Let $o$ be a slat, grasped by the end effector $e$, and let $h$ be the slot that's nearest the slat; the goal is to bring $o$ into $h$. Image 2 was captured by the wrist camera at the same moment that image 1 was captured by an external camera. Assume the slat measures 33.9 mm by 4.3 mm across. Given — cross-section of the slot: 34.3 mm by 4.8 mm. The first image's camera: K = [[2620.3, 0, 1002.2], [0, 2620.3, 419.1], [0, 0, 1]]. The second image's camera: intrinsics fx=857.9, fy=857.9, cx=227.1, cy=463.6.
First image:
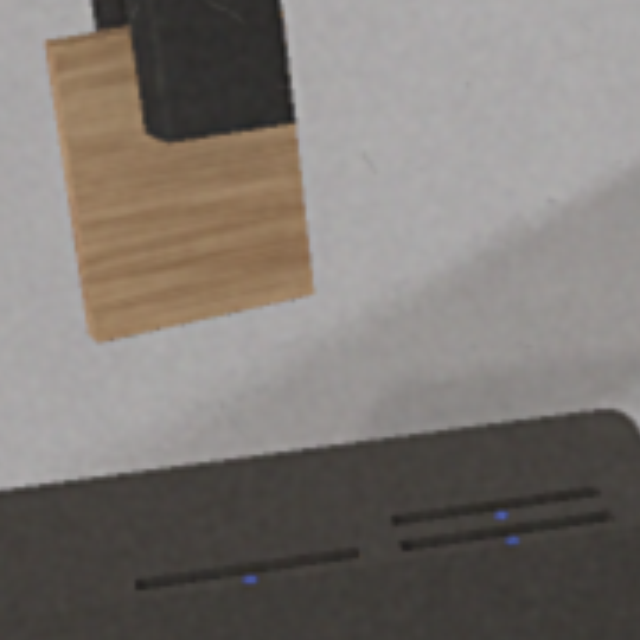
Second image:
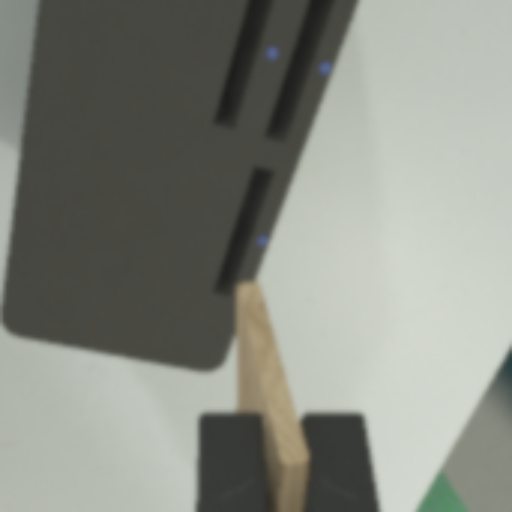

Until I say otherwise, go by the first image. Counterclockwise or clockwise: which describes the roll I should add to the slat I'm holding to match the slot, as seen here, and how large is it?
Clockwise, 16°.
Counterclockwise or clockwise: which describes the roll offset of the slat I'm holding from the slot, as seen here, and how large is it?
Counterclockwise, 16°.
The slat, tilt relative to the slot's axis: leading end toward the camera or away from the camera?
away
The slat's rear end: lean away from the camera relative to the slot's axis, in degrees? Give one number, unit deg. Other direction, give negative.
-5
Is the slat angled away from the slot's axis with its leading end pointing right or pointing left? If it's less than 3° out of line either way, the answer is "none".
none
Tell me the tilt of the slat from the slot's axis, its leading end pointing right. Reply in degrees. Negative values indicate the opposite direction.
0
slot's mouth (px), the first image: [248, 568]
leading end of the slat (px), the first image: [203, 314]
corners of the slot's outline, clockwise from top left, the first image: [134, 579], [357, 546], [360, 557], [135, 591]
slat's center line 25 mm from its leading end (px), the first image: [183, 159]
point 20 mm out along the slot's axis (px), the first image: [232, 450]
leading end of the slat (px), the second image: [246, 352]
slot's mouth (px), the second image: [241, 235]
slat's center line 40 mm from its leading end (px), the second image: [282, 504]
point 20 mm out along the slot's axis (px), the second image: [247, 284]
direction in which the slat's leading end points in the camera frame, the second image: [-0.14, -0.73, 0.67]
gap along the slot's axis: 42.0 mm
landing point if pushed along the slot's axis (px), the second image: [235, 239]
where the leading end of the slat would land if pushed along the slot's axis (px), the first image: [237, 567]
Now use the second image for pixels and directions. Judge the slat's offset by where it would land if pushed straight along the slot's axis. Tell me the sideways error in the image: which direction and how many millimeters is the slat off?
Left, 1.7 mm
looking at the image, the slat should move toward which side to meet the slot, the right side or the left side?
the right side
